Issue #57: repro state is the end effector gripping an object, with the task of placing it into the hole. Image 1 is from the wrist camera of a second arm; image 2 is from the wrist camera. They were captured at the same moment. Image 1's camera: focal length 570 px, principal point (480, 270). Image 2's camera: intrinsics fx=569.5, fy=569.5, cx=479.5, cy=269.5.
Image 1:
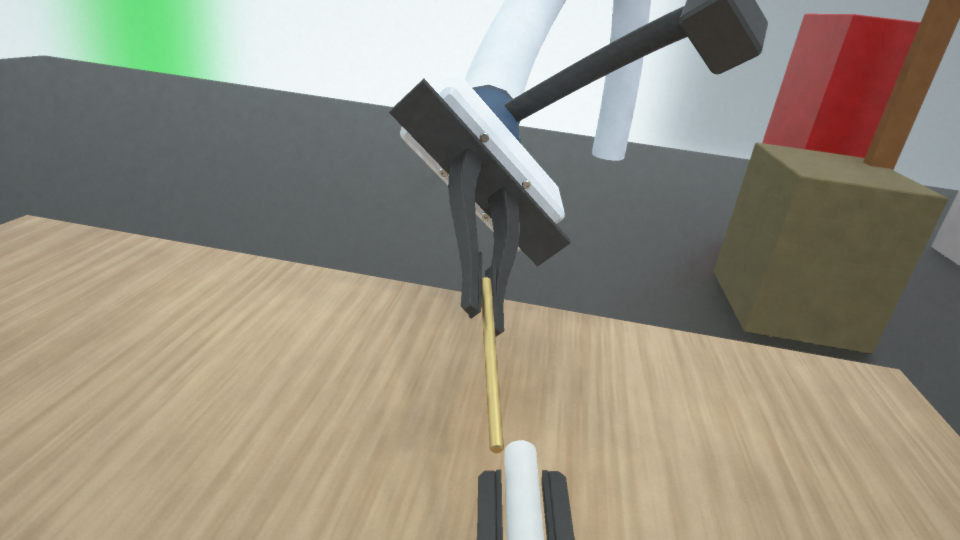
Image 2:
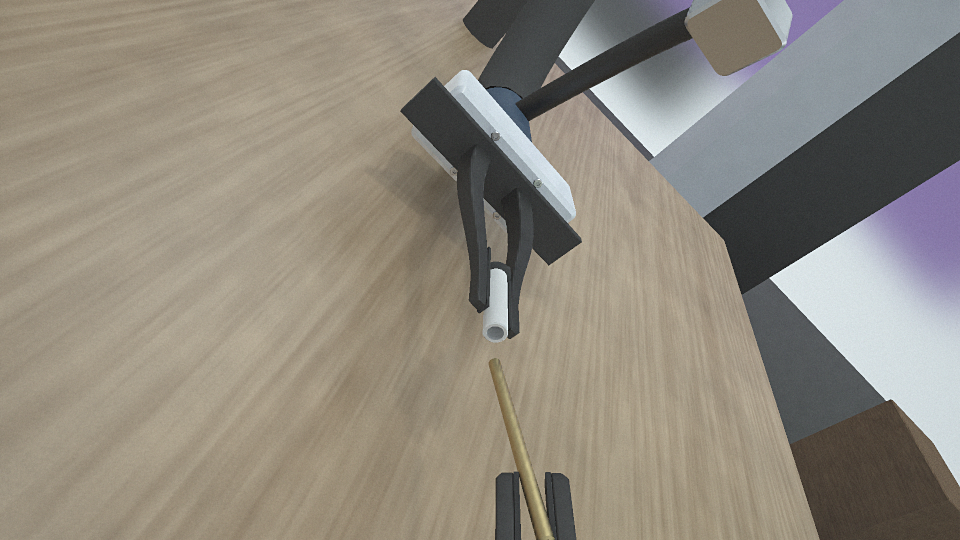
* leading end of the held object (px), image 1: (497, 450)
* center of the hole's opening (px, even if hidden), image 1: (520, 450)
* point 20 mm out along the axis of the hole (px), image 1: (517, 396)
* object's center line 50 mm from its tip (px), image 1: (488, 318)
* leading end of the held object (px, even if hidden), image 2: (494, 362)
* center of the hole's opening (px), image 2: (495, 333)
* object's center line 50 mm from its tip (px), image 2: (527, 479)
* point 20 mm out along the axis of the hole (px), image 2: (494, 374)
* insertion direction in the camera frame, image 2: [0.03, -0.53, 0.85]
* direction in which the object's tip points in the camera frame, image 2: [-0.15, -0.44, 0.88]
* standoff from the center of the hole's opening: 5 mm
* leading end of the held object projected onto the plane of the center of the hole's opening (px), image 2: (494, 352)
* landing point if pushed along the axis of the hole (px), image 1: (497, 464)
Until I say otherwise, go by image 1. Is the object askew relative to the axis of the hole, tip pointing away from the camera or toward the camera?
away
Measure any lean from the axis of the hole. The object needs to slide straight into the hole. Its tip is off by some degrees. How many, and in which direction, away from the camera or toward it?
11 degrees, away from the camera.
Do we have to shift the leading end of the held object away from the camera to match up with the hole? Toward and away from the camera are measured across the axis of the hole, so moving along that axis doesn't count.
no
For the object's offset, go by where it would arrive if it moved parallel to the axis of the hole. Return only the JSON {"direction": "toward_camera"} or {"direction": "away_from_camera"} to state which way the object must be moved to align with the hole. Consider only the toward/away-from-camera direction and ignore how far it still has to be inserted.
{"direction": "toward_camera"}
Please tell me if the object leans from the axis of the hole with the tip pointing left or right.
right
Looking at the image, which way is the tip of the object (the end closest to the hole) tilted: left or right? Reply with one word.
right
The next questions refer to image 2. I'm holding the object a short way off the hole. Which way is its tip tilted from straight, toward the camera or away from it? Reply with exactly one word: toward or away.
away
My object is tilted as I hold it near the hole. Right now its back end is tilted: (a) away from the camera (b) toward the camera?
b
